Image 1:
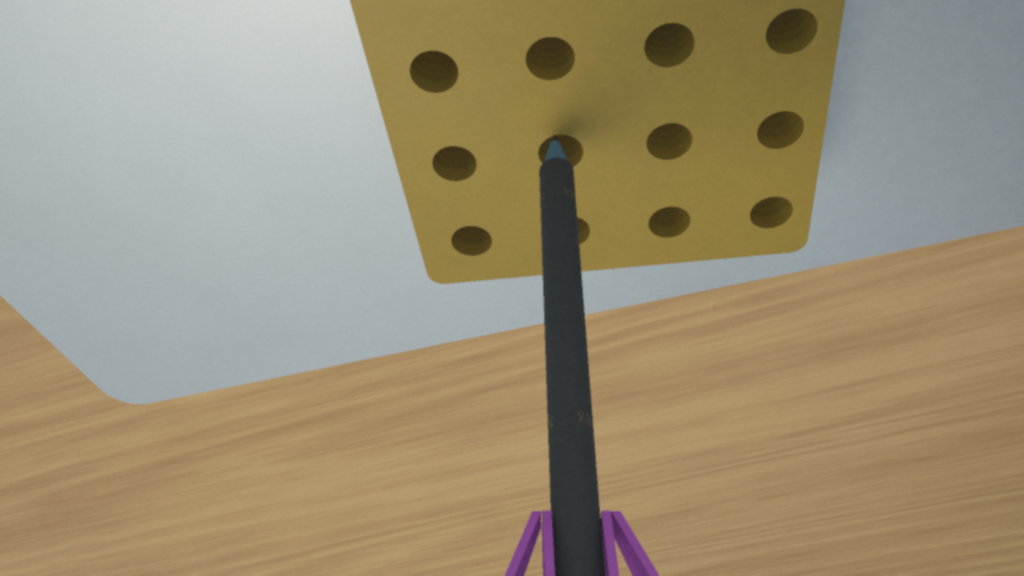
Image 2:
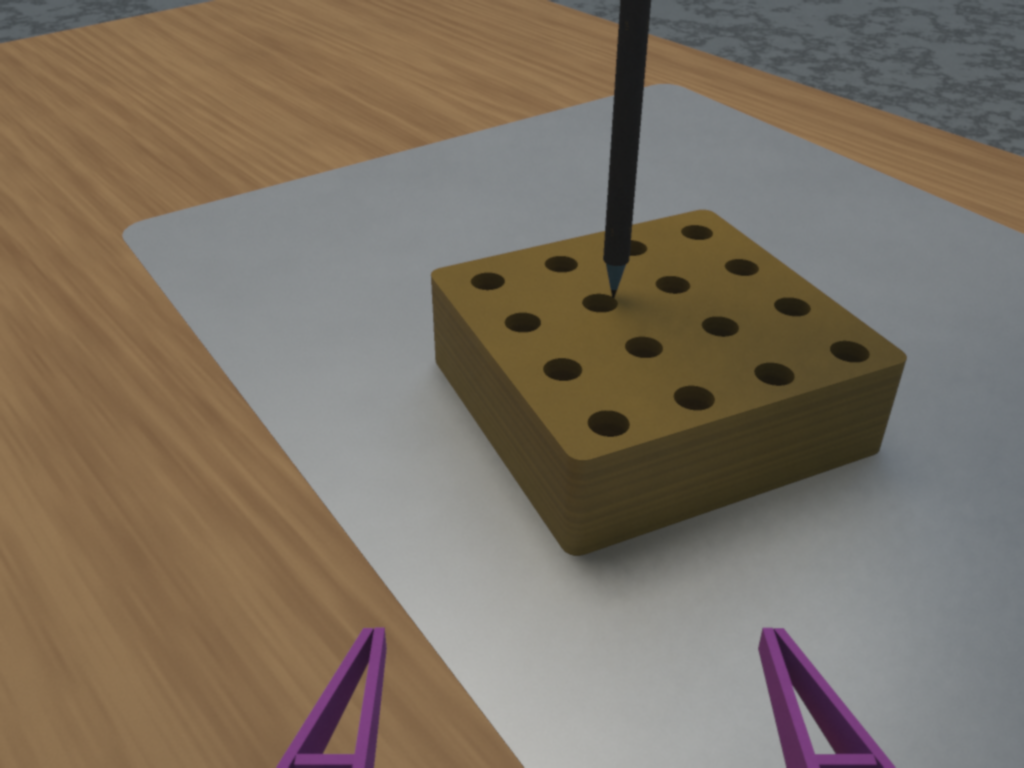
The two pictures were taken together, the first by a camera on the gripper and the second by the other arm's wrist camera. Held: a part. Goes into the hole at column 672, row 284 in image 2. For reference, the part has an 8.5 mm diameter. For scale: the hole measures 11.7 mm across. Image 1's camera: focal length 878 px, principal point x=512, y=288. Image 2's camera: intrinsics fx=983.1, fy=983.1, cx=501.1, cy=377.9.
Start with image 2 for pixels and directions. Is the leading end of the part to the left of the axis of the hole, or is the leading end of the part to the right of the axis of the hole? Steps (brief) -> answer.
Leading end at x=613, y=297, hole at x=672, y=284
Gap along the axis ≈ 0.1 mm
Pushed straight in, it lands at x=613, y=297
Its miss has a component of 58.0 px left
Scale that way ≈ 3.02 px/mm
Offset = 58.0 / 3.02 = 19.2 mm
=> Left
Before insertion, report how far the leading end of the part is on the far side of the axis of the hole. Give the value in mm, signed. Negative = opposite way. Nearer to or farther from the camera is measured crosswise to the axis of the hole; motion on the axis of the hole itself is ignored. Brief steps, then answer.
Image 2: leading end at x=613, y=297, hole at x=672, y=284
Image 1: leading end at x=554, y=136, hole at x=550, y=58
Let g be the gap along the axis, d the offset away from image 2's camera, and s the offset to the right in image 2
s ≈ -19.2 mm
In image 2 it looks -6.0 mm out along the axis: 0.86 g + 0.51 d + 0.02 s = -6.0
In image 1 it looks 0.0 mm across the axis (right is positive): -0.86 d + 0.51 s = 0.0
Solving: g = 0.2 mm, d = -11.4 mm
=> -11.4
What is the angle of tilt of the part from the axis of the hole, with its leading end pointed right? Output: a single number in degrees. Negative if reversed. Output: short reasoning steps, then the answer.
Leading end at x=613, y=297
50 mm back along its center line: x=624, y=155
If it were straight, that would be at x=624, y=155
The difference has a component of 0.0 px right
At about 3.35 px/mm, that's 0.0 / 3.35 = 0.0 mm
Its tail end leans asin(0.0 / 50) = 0° that way
=> 0
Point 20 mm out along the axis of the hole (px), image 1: x=553, y=108
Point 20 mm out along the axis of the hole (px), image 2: x=679, y=231
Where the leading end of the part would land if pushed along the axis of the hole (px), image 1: x=554, y=135
